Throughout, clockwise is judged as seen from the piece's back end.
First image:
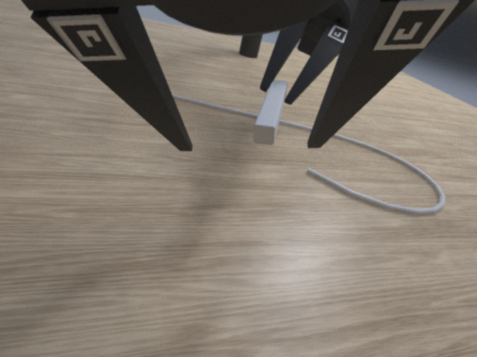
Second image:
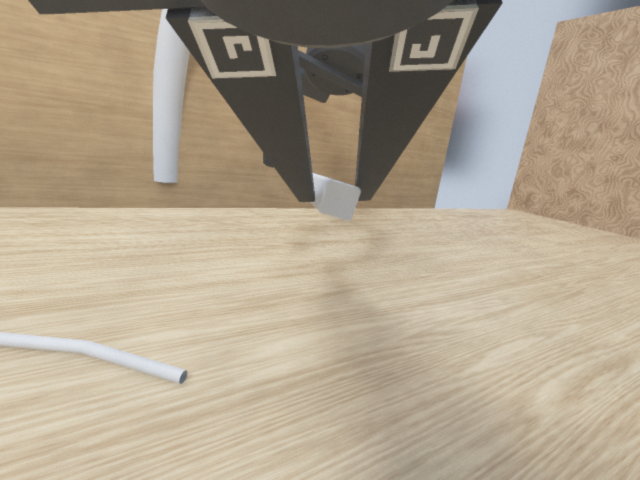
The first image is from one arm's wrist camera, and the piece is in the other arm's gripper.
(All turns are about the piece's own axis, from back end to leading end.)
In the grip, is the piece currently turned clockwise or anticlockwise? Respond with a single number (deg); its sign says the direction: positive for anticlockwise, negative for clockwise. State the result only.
-19.1
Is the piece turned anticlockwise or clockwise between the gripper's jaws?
Clockwise
